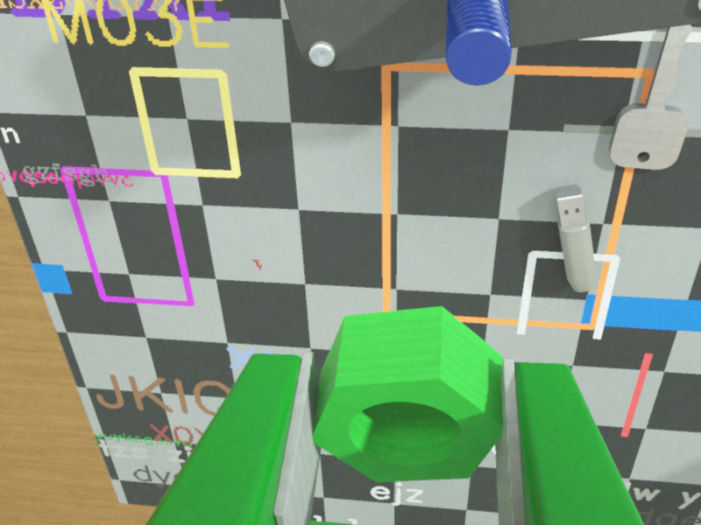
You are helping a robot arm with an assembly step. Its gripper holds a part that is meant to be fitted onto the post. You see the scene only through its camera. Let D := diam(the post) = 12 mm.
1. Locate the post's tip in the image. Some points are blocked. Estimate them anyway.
[478, 58]
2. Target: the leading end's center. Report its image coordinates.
[409, 362]
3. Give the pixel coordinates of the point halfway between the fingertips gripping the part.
[407, 395]
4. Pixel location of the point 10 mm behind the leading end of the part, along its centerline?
[405, 433]
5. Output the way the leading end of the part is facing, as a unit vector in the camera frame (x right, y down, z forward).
[0.10, -0.70, 0.70]
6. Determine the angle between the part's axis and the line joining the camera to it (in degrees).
52°
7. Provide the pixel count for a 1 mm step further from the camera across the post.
5.0
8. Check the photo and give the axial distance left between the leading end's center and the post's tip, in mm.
69.2 mm
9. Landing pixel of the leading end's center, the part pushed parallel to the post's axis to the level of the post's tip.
[428, 59]
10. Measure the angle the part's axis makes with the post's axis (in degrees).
0°
